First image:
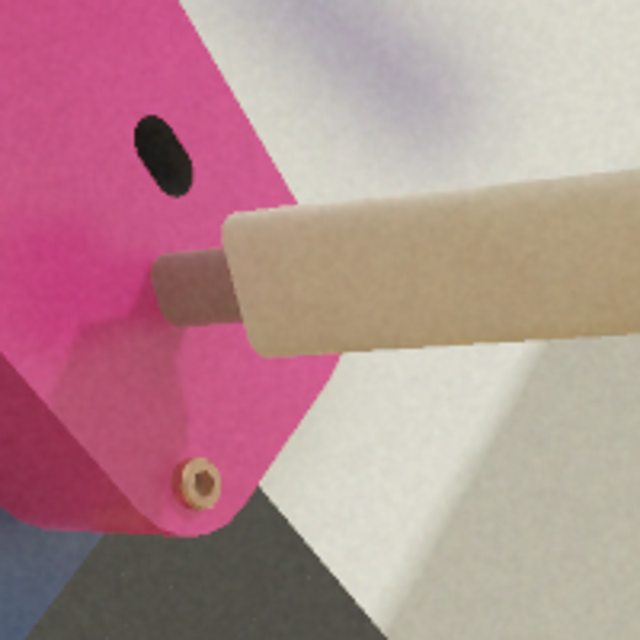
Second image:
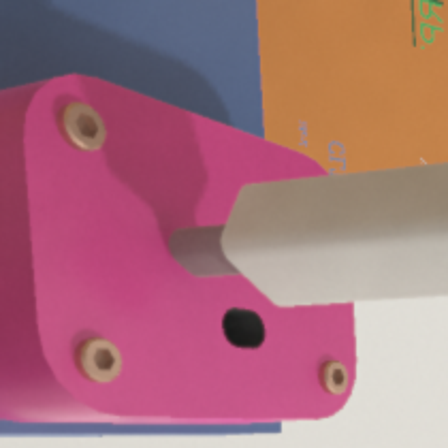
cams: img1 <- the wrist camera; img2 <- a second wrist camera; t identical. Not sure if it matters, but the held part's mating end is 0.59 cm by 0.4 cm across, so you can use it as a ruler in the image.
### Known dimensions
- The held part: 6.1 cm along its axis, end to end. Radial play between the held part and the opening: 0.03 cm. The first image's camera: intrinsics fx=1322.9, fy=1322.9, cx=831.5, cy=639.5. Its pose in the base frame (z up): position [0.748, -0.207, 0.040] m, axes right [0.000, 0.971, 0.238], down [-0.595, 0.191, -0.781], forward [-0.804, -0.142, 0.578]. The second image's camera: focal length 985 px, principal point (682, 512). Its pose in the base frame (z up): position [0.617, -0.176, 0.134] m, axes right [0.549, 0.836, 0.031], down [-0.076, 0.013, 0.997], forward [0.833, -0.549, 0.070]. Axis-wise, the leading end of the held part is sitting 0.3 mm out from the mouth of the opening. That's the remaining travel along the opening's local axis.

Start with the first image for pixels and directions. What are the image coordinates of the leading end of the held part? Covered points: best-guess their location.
(173, 290)
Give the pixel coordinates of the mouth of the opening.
(164, 156)
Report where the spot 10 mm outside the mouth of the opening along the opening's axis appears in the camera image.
(266, 150)
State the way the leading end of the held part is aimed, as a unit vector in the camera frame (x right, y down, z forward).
[-0.95, -0.02, 0.32]
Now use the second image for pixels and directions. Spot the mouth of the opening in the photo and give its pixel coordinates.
(244, 328)
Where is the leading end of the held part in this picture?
(189, 253)
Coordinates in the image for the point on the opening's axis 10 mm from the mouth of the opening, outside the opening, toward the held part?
(312, 322)
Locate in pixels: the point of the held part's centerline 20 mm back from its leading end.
(342, 240)
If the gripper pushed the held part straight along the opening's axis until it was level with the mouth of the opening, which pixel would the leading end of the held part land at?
(187, 253)
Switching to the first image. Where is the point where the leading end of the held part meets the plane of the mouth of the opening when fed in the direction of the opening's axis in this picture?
(170, 290)
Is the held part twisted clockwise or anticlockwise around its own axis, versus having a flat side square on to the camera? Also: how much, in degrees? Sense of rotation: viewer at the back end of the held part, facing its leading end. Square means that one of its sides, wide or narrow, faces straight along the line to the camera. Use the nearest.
Anticlockwise, 4°
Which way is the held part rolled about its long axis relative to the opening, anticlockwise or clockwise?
Clockwise
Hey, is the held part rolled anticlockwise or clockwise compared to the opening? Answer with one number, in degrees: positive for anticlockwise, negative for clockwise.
-29
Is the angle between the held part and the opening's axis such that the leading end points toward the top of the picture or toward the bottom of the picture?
Down
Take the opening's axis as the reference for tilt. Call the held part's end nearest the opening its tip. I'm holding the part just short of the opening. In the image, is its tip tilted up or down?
Down
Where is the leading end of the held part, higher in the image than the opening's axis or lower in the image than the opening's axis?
Lower
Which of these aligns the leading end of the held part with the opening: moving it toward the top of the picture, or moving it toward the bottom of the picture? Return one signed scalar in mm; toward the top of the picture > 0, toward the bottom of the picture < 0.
10.3
